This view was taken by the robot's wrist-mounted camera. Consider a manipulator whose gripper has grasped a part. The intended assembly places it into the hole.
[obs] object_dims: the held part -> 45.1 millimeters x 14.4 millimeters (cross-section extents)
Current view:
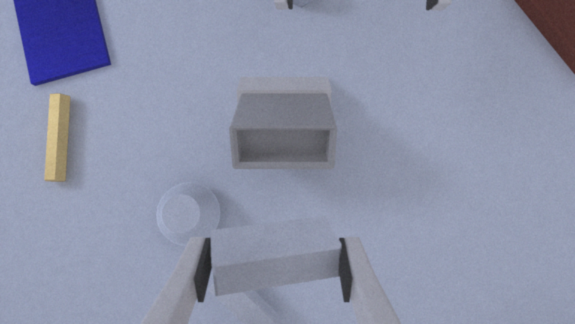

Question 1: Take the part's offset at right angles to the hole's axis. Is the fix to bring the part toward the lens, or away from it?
Toward the lens, 6.0 mm.
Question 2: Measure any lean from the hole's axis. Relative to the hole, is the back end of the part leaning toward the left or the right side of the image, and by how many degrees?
Toward the right side, 11.7 degrees
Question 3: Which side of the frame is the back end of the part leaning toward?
Right
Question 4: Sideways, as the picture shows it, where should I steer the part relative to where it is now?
Further right
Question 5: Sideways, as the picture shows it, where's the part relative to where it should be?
Too far left
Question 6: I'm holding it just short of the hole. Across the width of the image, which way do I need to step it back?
To the right.
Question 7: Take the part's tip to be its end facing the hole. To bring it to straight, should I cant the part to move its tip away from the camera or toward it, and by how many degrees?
Tip toward the camera, 6.7°
